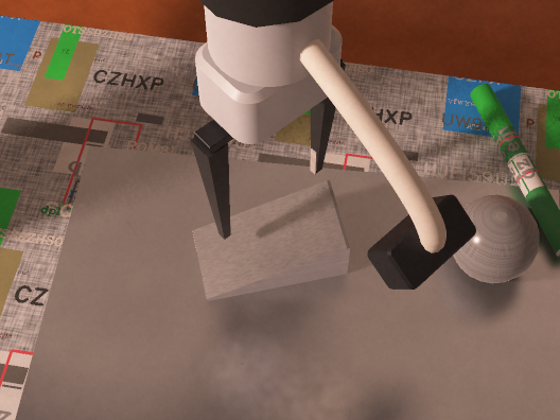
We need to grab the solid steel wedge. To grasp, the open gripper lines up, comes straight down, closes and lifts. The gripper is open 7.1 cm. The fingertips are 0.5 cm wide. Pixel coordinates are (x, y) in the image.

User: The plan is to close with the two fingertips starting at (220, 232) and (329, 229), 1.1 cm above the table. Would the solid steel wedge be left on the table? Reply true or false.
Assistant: true
